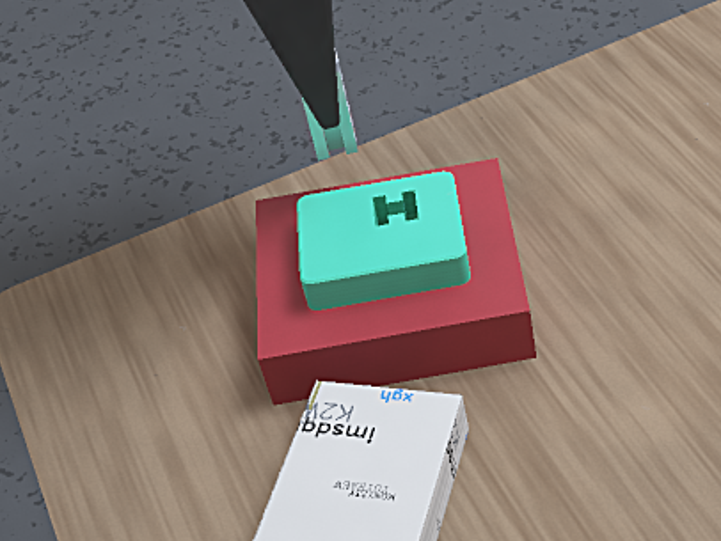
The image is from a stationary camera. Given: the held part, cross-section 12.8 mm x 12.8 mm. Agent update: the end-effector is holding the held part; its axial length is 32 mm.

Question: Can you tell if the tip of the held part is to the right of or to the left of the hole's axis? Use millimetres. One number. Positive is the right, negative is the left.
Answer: -13.3
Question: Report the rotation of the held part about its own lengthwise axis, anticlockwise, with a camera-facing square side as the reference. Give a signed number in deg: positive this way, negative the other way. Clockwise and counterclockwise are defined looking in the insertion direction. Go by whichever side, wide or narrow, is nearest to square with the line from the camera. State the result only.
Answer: -3
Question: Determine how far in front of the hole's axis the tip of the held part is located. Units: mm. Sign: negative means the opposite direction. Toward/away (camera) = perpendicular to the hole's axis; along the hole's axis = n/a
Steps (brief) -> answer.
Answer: Bottom at (336, 143), hole at (395, 208)
Gap along the axis ≈ 4.9 mm
Pushed straight in, it lands at (338, 155)
Its miss has a component of 64.2 px away from the viewer
Scale that way ≈ 2.08 px/mm
Offset = 64.2 / 2.08 = 30.9 mm
=> -30.9
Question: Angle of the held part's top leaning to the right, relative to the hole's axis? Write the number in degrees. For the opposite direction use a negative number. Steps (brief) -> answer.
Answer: Bottom at (336, 143)
10 mm back along its center line: (330, 119)
If it were straight, that would be at (330, 119)
The difference has a component of 0.0 px to the right
At about 3.21 px/mm, that's 0.0 / 3.21 = 0.0 mm
Its top leans asin(0.0 / 10) = 0° that way
=> 0
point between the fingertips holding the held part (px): (328, 108)
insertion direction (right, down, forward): [0.10, 0.75, 0.66]
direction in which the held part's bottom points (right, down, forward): [0.10, 0.75, 0.66]
